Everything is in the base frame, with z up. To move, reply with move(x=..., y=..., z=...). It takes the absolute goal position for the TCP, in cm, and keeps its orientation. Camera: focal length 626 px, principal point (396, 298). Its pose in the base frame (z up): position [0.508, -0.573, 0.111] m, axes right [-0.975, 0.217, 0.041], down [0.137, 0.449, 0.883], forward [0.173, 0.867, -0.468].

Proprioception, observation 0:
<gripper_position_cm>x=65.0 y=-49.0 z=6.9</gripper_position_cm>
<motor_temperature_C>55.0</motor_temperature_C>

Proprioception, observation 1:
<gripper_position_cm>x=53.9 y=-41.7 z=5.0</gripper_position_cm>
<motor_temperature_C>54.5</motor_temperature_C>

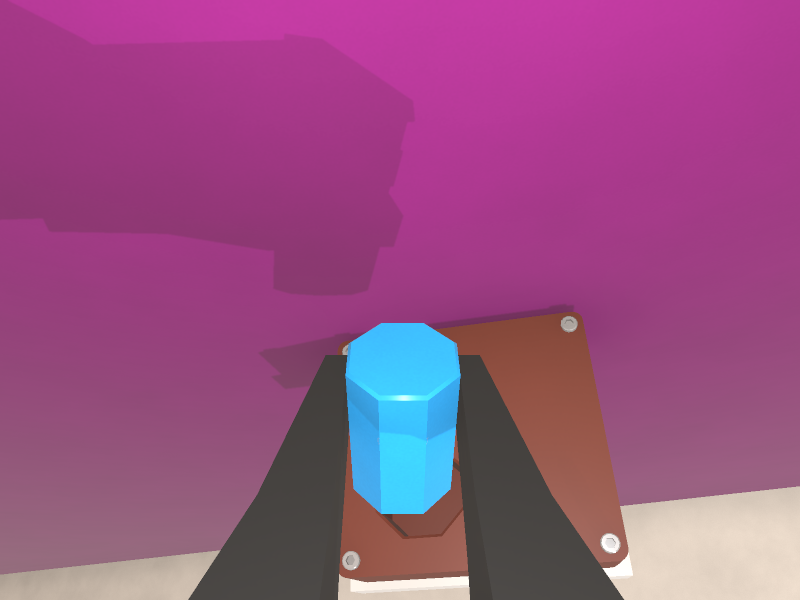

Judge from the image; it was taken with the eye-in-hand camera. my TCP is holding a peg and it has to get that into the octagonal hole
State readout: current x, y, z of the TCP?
x=53.9 y=-41.7 z=5.0

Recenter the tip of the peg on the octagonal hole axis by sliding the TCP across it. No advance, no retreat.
move(x=54.1, y=-41.7, z=4.7)

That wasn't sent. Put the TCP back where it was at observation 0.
move(x=65.0, y=-49.0, z=6.9)
